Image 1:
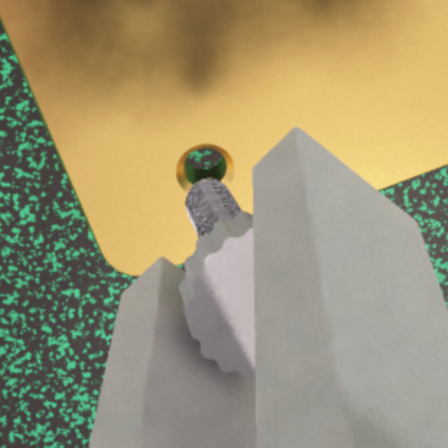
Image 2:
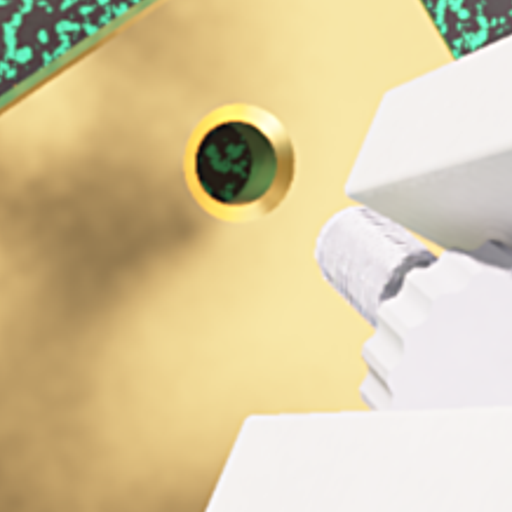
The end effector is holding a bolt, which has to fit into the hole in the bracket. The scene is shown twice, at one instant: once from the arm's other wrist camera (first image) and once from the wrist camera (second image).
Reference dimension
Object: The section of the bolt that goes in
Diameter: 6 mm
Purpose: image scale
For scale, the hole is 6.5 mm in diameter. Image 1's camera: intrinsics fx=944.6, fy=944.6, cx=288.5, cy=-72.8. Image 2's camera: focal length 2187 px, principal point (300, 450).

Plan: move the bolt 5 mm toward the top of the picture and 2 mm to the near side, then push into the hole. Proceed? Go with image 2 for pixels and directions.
No. Swing the bolt's rear end 11.9° toward the top of the picture and 3.4° to the far side, pivoting on its tip. Then make that move, and slide it straight in.
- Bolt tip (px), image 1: (207, 201)
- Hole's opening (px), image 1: (205, 171)
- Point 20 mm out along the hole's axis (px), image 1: (212, 242)
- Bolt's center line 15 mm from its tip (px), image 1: (230, 242)
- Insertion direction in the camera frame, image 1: [-0.13, -0.21, 0.97]
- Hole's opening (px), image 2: (240, 163)
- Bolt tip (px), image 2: (357, 248)
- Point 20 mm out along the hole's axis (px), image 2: (332, 167)
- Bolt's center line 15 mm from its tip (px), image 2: (425, 311)
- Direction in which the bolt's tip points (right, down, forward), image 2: [-0.25, -0.33, 0.91]
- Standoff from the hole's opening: 20 mm
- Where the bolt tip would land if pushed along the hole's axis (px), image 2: (264, 235)
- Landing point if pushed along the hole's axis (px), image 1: (201, 135)
